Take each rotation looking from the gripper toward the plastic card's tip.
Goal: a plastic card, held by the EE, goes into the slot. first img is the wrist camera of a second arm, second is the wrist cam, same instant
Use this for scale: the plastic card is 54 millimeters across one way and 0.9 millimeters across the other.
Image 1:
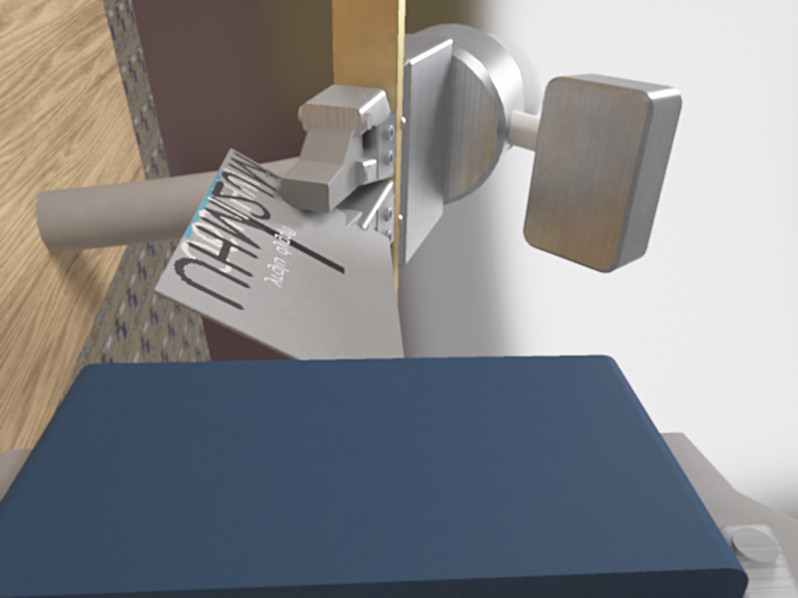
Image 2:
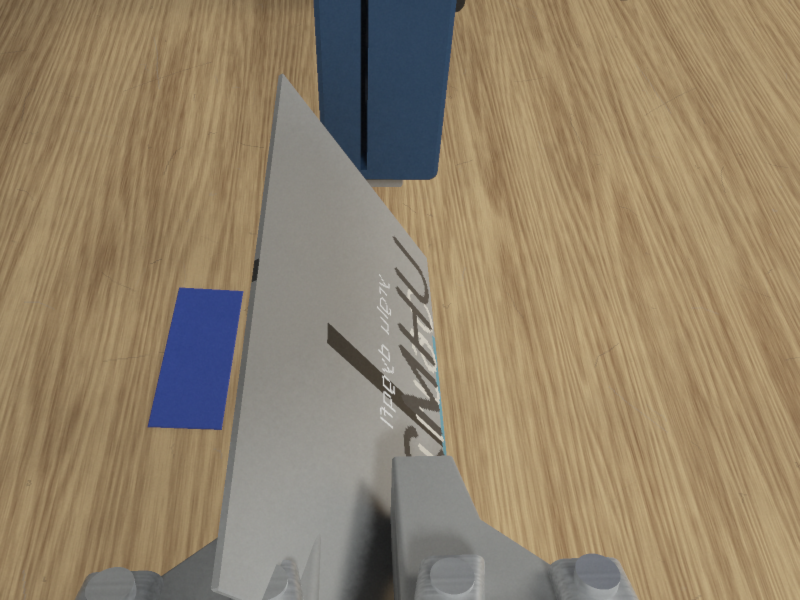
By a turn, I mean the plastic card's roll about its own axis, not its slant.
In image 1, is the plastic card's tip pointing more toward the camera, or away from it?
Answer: Toward
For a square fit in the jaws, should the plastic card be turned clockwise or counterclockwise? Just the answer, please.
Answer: Clockwise
